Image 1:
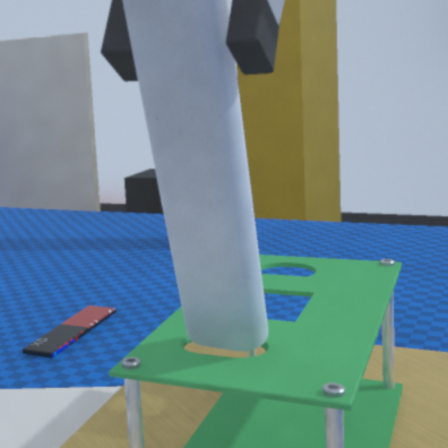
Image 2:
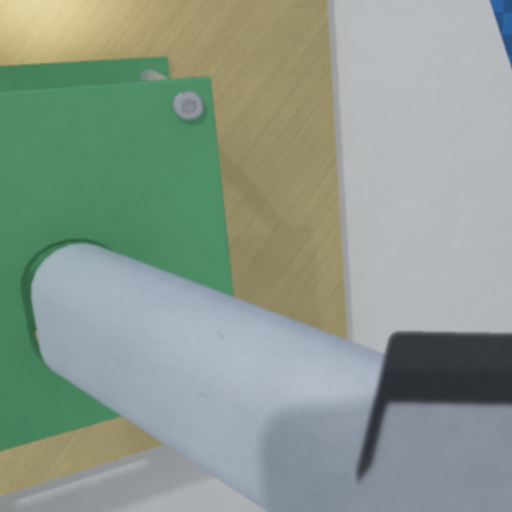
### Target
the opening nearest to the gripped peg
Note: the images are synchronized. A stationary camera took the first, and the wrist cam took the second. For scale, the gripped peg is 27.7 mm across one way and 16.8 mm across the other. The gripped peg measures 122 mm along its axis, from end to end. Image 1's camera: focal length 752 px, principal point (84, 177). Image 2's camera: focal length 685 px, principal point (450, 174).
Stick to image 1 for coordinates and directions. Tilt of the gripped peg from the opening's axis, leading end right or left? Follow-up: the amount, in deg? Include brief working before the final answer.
Leading end at (227, 333)
50 mm back along its center line: (207, 210)
If it were straight, that would be at (220, 187)
The difference has a component of 13.6 px left
At about 3.2 px/mm, that's 13.6 / 3.2 = 4.2 mm
Its rear end leans asin(4.2 / 50) = 5° that way, so its leading end points right
=> Right, 5 deg
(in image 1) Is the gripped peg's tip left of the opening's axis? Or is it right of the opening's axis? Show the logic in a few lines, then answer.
Leading end at (227, 333), opening at (223, 344)
Gap along the axis ≈ 4.2 mm
Pushed straight in, it lands at (227, 345)
Its miss has a component of 3.7 px right
Scale that way ≈ 3.0 px/mm
Offset = 3.7 / 3.0 = 1.2 mm
=> Right
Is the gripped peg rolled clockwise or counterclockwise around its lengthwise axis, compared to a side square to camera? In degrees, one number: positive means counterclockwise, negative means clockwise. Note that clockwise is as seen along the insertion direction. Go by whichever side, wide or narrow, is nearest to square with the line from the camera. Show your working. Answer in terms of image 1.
Across its leading end, its midline runs from (191, 327) to (264, 338)
Square to the camera, that would run from (189, 337) to (265, 328)
So it's rolled about 23° clockwise
=> -23
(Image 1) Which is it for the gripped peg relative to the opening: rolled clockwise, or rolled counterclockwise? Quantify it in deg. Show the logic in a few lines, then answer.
Across its leading end, its midline runs from (191, 327) to (264, 338)
Matched to the opening, that would run from (190, 328) to (264, 338)
So it's rolled about 1° clockwise
=> Clockwise, 1 deg
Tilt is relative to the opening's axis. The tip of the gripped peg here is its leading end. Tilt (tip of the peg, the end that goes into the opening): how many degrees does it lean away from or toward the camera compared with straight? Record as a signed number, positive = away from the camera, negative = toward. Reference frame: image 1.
21°
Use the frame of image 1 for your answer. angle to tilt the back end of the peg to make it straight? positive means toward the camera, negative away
-21°
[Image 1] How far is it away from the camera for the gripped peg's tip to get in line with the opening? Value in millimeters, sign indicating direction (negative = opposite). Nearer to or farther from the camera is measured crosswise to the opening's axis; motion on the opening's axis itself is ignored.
0.3
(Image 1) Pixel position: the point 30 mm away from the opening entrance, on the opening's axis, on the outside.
(219, 258)
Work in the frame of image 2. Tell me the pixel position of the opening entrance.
(78, 306)
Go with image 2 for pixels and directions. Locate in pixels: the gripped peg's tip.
(78, 308)
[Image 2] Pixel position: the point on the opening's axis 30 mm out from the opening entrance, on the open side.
(88, 372)
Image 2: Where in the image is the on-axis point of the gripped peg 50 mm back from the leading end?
(223, 382)
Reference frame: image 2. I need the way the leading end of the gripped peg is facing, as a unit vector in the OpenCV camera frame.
[-0.79, -0.12, 0.60]
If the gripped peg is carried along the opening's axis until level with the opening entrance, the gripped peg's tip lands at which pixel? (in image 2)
(77, 301)
